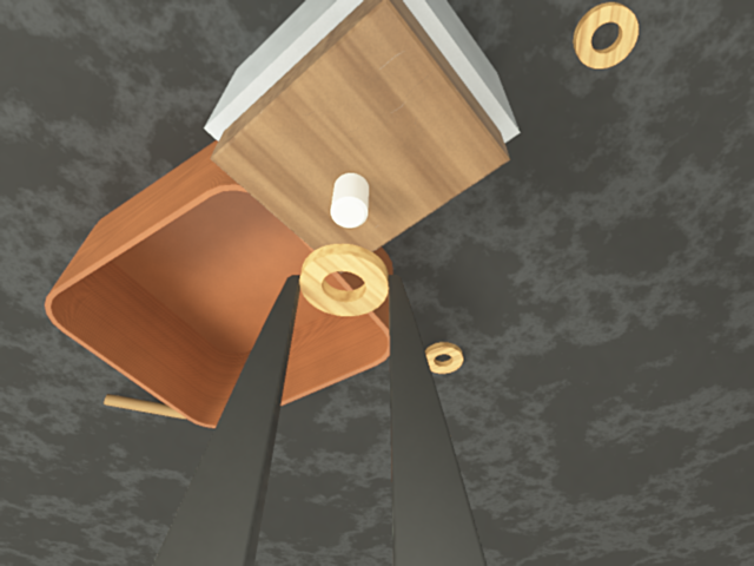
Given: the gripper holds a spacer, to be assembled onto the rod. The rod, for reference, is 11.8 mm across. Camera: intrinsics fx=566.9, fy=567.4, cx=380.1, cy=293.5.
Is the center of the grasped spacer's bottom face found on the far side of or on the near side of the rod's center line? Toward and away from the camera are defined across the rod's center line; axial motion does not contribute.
Far side
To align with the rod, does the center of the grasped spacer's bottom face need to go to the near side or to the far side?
Near side
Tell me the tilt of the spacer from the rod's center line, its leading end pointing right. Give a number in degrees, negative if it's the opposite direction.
1
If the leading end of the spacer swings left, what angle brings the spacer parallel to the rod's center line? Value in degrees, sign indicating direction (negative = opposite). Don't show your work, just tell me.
1
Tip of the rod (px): (349, 214)
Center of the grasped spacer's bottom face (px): (345, 275)
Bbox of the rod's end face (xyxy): [334, 201, 364, 226]
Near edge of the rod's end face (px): (350, 201)
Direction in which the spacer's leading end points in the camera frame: [0.04, -0.72, 0.69]
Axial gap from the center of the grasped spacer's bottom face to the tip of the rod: 28.1 mm
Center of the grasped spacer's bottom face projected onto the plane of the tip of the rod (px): (350, 220)
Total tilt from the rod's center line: 5°
